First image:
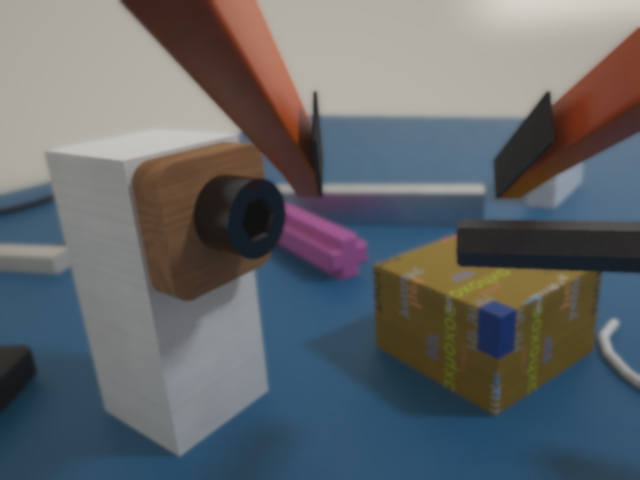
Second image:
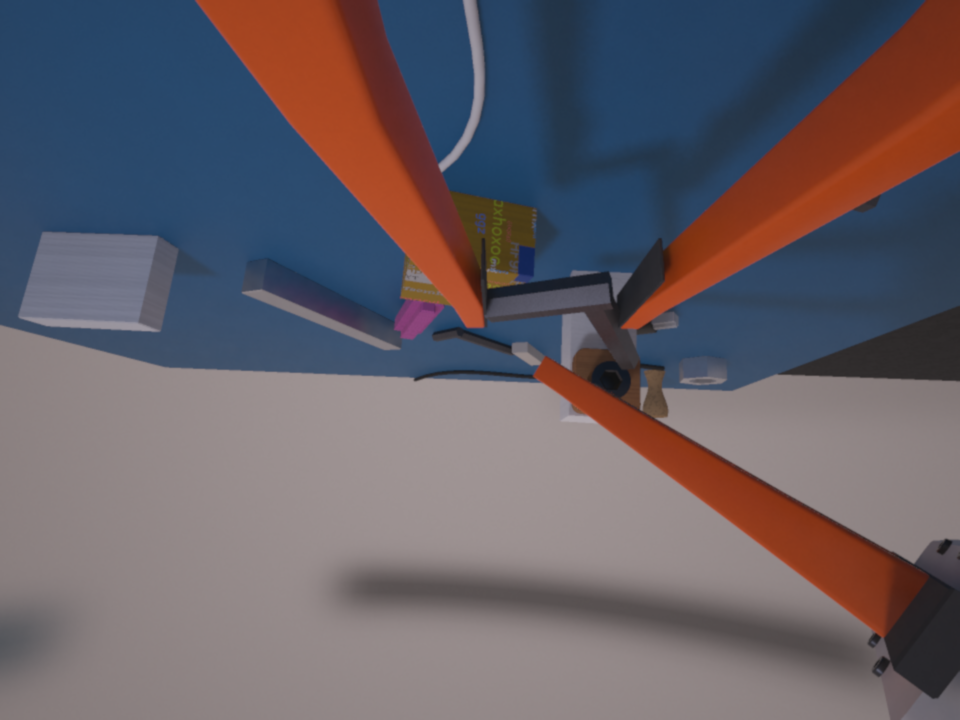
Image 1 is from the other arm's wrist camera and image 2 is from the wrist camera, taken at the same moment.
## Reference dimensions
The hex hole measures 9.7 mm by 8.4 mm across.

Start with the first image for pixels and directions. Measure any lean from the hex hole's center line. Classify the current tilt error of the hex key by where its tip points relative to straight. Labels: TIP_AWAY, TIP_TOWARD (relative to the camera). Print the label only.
TIP_TOWARD
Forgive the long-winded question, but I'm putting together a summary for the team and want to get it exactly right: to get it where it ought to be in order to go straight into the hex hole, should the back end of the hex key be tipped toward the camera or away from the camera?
Toward
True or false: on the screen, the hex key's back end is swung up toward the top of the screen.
True
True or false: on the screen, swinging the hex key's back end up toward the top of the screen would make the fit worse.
True
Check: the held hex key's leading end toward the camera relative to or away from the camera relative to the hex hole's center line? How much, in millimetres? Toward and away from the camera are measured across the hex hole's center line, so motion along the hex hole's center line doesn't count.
away, 5 mm
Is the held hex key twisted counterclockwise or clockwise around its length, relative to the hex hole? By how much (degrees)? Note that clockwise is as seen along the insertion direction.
counterclockwise, 3 degrees
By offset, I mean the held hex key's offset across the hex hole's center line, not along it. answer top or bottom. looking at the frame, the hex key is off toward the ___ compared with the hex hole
top
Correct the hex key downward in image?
Yes
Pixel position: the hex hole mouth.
(258, 219)
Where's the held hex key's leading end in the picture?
(457, 242)
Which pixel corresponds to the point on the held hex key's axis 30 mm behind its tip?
(631, 247)
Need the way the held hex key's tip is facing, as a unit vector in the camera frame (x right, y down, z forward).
[-0.96, -0.02, 0.29]
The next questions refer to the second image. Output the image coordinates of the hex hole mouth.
(611, 379)
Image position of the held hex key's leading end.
(627, 359)
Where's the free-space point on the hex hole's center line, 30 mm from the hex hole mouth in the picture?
(628, 368)
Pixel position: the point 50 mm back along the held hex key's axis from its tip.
(608, 324)
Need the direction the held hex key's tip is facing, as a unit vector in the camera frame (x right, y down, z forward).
[0.40, 0.21, 0.89]
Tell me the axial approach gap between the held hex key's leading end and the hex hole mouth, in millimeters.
48 mm
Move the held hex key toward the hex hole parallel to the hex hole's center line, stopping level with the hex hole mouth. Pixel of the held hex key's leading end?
(600, 380)
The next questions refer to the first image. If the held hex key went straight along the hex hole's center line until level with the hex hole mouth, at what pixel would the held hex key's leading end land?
(273, 210)
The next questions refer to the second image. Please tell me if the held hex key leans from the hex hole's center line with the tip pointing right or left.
right
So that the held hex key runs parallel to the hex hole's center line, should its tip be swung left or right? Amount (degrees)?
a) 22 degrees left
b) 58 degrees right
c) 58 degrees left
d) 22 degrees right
a
